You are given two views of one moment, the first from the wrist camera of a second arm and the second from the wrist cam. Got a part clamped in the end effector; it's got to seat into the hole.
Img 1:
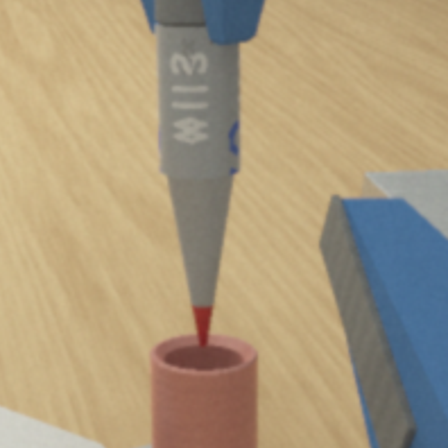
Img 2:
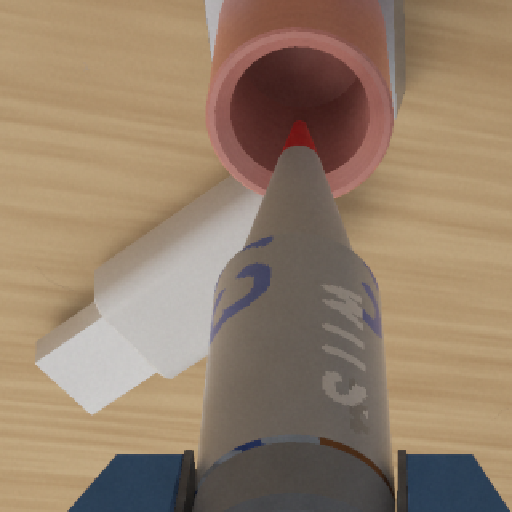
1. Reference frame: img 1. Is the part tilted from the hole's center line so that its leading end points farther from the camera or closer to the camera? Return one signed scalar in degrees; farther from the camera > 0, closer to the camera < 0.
0
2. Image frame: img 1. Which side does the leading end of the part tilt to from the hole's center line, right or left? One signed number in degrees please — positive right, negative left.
0
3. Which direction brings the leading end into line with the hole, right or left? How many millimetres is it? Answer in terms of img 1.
0 mm
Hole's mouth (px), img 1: (203, 352)
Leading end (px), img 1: (203, 345)
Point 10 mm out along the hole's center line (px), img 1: (202, 313)
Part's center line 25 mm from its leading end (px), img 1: (201, 247)
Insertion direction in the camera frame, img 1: [0.06, 0.96, 0.27]
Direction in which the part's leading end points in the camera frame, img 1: [0.07, 0.96, 0.28]
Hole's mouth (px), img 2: (300, 121)
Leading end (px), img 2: (299, 126)
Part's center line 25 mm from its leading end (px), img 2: (298, 219)
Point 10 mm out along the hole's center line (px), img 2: (299, 155)
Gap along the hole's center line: 2 mm
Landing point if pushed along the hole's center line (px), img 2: (300, 121)
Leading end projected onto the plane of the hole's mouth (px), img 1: (203, 351)
